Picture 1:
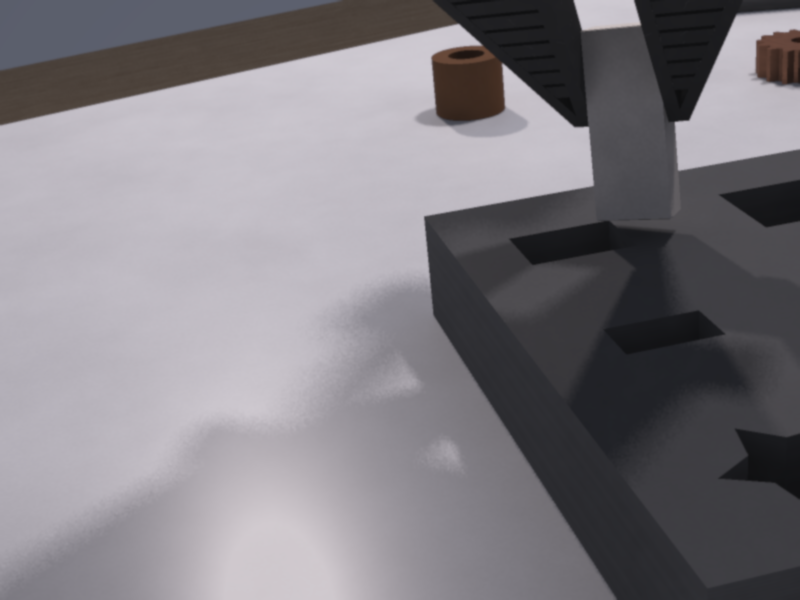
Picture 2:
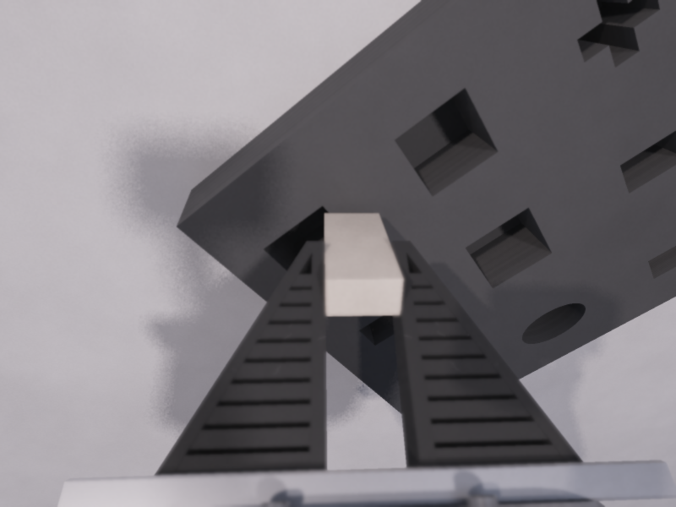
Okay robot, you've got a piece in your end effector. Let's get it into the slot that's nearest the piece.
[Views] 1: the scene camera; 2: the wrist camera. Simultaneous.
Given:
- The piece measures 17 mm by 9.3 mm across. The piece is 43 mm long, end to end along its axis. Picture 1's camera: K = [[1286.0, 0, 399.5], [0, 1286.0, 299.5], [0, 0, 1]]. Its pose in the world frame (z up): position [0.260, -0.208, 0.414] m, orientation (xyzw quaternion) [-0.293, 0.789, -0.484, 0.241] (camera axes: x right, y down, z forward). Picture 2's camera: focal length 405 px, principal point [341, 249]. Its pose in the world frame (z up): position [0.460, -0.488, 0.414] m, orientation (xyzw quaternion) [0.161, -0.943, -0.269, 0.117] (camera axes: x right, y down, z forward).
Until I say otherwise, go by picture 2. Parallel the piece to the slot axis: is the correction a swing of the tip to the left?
Yes
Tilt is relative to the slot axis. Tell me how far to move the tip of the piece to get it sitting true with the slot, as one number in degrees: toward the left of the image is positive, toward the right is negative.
3.7°
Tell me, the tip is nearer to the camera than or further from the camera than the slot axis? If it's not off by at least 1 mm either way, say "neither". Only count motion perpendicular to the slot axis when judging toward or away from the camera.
Nearer
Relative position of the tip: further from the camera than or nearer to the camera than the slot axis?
Nearer
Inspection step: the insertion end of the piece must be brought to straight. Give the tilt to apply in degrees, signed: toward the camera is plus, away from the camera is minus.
9.1°
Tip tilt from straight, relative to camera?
9.1° away from the camera.
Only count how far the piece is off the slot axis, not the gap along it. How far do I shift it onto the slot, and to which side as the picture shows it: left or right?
15 mm to the left
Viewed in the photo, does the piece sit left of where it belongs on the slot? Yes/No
No
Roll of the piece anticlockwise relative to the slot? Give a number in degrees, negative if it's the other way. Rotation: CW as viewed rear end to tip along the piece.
-37.7
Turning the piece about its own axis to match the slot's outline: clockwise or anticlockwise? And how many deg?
37.7 degrees anticlockwise
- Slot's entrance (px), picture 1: [572, 242]
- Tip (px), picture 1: [638, 215]
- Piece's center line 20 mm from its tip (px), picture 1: [632, 128]
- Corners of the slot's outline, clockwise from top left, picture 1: [508, 238], [609, 220], [638, 245], [532, 265]
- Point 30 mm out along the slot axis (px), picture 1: [566, 114]
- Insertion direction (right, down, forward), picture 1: [0.10, 0.90, 0.42]
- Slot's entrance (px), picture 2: [308, 244]
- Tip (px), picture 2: [351, 226]
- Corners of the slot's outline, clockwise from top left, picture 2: [263, 249], [322, 205], [353, 240], [296, 279]
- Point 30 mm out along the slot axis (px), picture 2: [316, 303]
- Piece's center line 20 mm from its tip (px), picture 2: [356, 254]
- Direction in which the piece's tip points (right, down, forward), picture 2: [-0.04, -0.42, 0.91]
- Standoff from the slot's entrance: 4 mm
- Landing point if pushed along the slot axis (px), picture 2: [349, 220]
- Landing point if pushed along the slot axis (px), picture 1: [639, 232]
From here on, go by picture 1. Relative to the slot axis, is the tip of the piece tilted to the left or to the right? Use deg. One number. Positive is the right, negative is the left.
2.7
